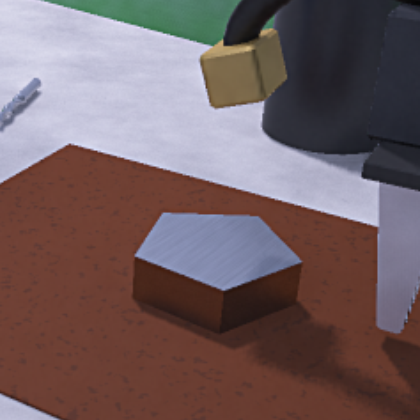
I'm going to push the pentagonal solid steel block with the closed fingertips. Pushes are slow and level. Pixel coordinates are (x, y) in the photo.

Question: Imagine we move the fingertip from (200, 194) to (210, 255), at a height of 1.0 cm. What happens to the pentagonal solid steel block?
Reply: It slides along with almost no turn.
